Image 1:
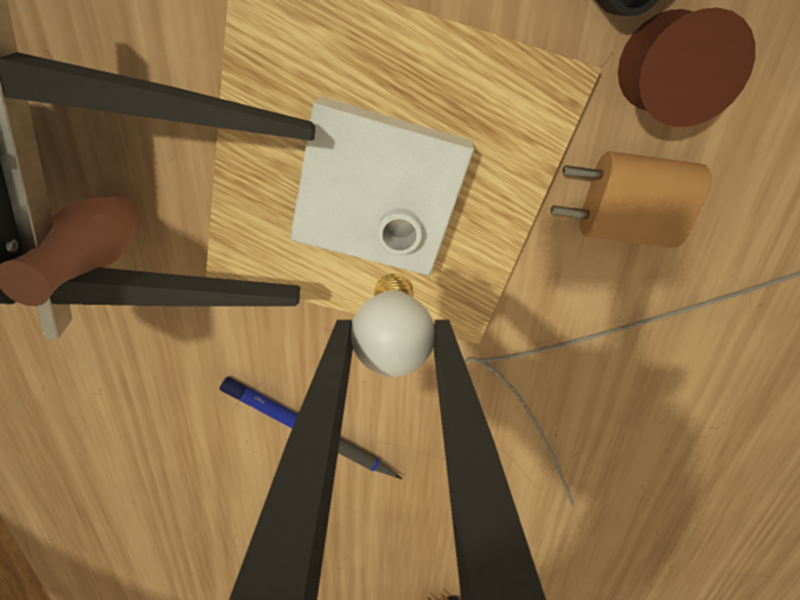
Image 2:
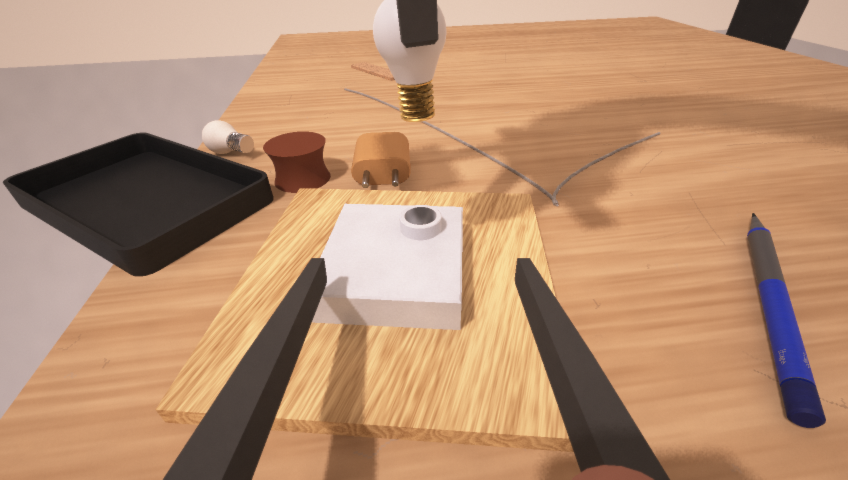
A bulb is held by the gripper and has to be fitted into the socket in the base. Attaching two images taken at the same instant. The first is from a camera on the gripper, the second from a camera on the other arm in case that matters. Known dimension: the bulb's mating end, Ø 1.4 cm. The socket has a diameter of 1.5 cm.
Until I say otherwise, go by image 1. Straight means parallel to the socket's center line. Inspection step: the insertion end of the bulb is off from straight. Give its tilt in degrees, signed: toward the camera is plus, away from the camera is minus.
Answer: -4°

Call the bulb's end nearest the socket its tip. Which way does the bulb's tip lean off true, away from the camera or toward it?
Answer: Away

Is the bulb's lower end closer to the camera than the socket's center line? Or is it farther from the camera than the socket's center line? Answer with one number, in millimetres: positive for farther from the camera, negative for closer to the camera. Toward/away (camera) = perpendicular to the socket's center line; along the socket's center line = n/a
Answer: 0.2

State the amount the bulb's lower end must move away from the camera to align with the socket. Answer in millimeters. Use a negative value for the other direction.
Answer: -0.2

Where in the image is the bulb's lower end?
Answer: (393, 289)

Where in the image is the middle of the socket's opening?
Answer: (399, 235)

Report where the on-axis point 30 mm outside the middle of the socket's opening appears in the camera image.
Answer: (396, 267)

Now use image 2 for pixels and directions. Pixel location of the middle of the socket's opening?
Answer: (420, 215)

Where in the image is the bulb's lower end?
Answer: (418, 116)

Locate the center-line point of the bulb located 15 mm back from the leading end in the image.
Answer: (414, 76)

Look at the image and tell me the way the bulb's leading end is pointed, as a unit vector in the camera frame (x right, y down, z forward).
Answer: [0.09, 0.81, 0.59]

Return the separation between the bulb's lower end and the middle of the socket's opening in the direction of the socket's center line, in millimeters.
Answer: 47.2

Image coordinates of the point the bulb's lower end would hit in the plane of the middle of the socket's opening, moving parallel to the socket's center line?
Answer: (421, 216)

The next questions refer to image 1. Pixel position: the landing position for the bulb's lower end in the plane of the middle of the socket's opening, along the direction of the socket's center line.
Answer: (398, 235)
